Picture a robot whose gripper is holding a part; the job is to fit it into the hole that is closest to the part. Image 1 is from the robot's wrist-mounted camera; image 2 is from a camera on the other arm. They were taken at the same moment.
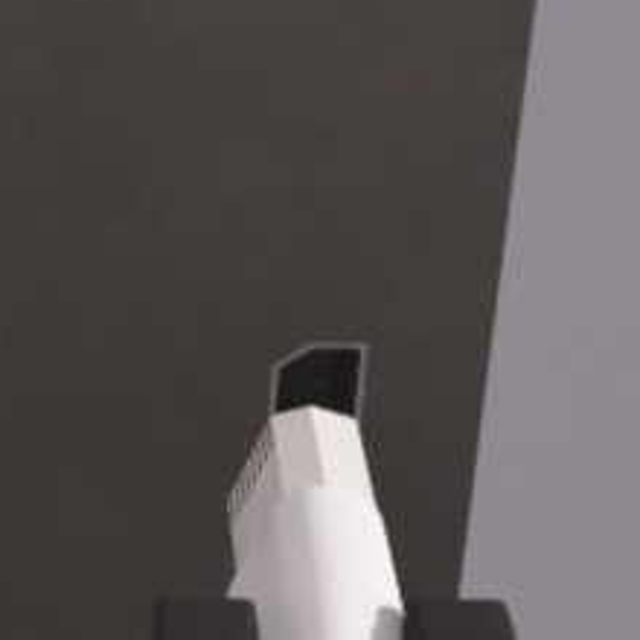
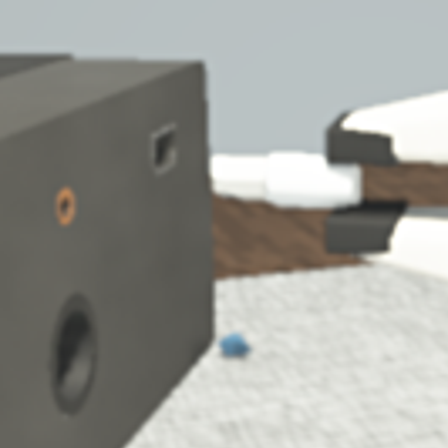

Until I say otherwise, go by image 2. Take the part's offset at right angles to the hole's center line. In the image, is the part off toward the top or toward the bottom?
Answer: Bottom
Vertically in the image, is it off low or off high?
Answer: Low
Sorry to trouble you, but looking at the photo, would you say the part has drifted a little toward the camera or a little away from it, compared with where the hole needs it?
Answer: toward
